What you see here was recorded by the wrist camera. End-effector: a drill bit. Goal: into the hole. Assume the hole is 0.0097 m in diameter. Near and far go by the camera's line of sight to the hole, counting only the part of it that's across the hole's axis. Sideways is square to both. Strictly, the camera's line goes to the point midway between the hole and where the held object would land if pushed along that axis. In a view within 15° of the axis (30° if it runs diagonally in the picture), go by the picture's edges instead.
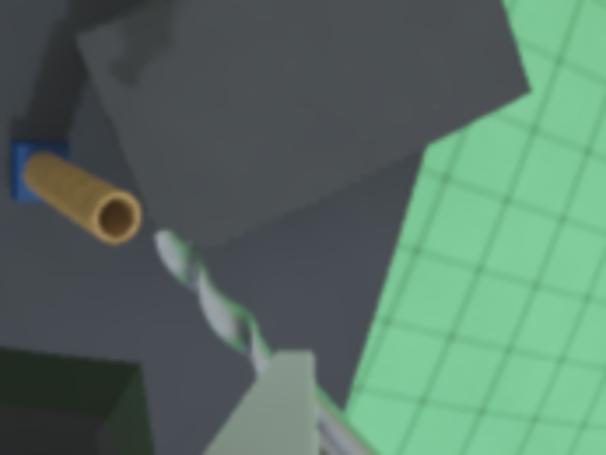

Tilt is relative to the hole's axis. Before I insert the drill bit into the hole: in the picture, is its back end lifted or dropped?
Dropped

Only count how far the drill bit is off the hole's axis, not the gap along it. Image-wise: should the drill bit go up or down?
Down

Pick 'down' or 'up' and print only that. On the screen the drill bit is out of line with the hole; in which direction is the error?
up
